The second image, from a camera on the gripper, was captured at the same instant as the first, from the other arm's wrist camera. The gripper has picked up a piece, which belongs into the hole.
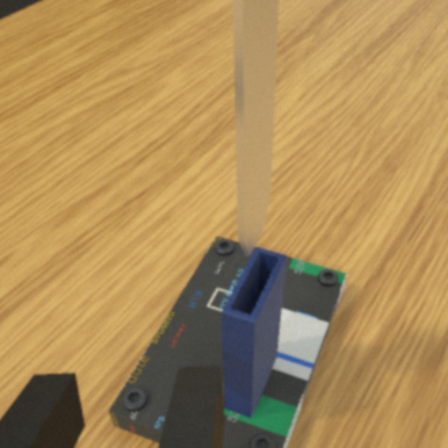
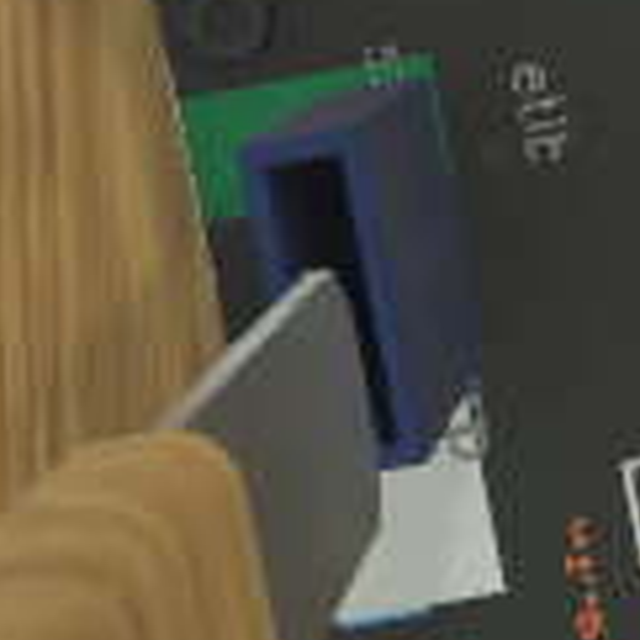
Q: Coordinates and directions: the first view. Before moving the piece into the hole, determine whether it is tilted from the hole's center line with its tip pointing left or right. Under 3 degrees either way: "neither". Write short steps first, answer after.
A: Tip at (254, 243)
50 mm back along its center line: (257, 11)
If it were straight, that would be at (262, 11)
The difference has a component of 4.8 px left
At about 6.52 px/mm, that's 4.8 / 6.52 = 0.7 mm
Its rear end leans asin(0.7 / 50) = 1° that way, so its tip points right
Final answer: neither

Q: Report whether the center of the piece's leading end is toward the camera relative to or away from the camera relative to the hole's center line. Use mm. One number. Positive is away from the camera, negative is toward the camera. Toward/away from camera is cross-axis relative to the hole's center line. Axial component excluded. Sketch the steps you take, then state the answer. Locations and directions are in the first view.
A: Tip at (254, 243), hole at (255, 281)
Gap along the axis ≈ 8.1 mm
Pushed straight in, it lands at (253, 267)
Its miss has a component of 13.3 px away from the camera
Scale that way ≈ 3.21 px/mm
Offset = 13.3 / 3.21 = 4.1 mm
Final answer: 4.1

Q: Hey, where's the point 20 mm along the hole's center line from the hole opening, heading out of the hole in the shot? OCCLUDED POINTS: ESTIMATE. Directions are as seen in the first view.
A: (258, 216)

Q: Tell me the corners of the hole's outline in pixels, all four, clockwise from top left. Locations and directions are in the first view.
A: (260, 251), (279, 256), (250, 314), (230, 308)

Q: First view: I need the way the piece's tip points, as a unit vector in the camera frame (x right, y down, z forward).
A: [-0.01, 0.65, 0.76]

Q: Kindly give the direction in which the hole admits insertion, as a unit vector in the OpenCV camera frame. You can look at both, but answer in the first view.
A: [-0.03, 0.65, 0.76]

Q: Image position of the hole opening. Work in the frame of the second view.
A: (331, 307)

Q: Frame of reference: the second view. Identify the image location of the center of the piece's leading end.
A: (358, 379)

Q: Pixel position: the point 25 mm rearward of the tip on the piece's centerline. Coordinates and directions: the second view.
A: (309, 449)

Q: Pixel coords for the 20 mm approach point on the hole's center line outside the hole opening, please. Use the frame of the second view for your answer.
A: (288, 355)

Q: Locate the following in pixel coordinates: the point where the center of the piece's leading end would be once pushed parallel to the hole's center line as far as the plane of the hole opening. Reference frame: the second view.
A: (373, 359)
